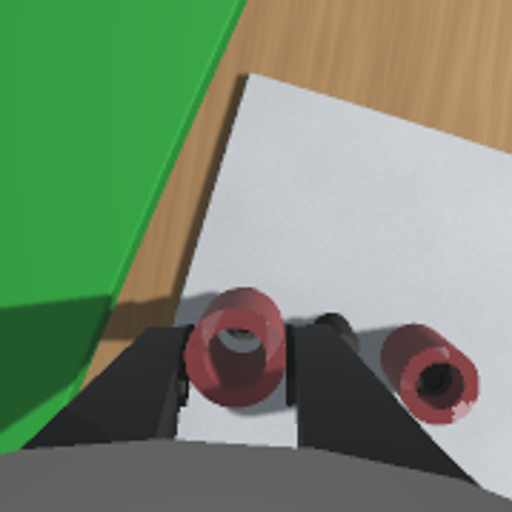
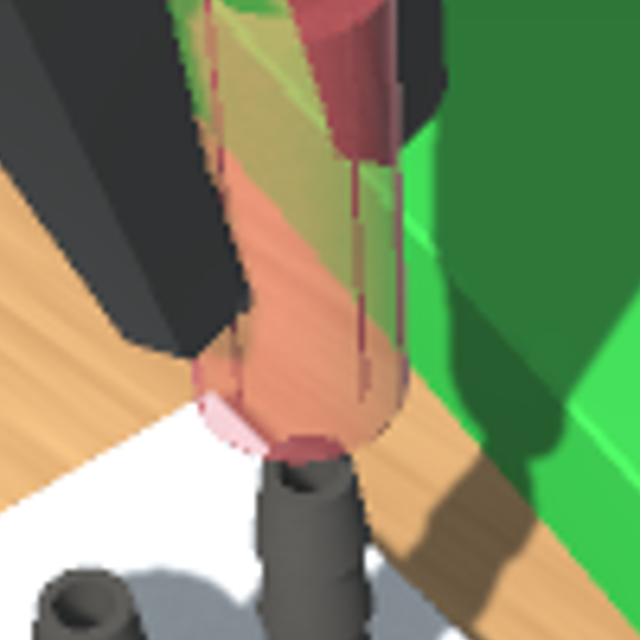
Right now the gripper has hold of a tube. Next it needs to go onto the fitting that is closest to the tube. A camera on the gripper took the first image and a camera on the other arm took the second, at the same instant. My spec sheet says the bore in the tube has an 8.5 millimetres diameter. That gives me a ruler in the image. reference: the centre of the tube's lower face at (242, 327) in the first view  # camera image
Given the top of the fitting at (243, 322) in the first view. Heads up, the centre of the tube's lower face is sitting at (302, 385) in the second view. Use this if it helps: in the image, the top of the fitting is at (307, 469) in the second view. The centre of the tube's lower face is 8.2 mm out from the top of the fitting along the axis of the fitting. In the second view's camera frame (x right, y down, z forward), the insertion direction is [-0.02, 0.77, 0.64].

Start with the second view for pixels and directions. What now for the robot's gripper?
It's lined up and straight, so push it straight on.
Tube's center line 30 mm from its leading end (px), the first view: (236, 352)
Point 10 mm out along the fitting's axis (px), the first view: (242, 329)
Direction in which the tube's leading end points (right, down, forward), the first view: [-0.02, -0.10, 1.00]
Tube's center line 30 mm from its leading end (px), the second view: (280, 40)
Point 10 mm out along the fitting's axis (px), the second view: (300, 366)
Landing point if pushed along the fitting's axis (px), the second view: (307, 469)
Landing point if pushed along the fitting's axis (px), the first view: (243, 322)
